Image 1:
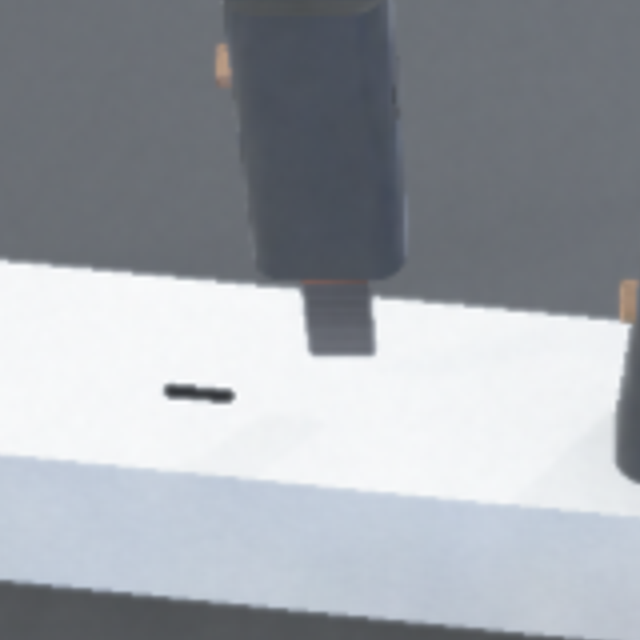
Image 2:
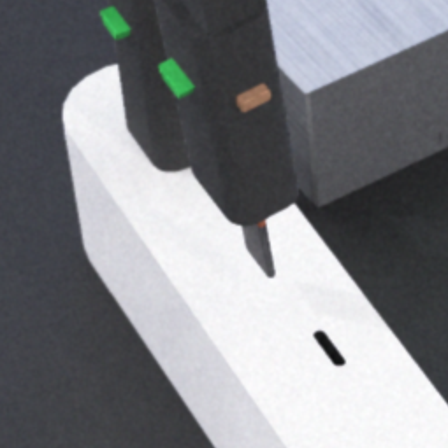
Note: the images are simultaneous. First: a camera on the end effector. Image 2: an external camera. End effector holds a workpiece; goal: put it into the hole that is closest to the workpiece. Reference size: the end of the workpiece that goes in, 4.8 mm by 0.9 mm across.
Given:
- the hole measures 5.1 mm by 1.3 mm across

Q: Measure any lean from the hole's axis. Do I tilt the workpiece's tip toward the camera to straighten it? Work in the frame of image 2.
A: Yes.

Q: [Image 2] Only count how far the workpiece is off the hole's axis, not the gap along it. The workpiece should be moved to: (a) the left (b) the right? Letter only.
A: b

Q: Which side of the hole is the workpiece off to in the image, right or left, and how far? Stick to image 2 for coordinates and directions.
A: Left, 5 mm

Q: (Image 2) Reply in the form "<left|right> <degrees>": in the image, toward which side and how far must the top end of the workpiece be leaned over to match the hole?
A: right 3

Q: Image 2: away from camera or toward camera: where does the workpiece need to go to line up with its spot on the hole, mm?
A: toward camera, 8 mm
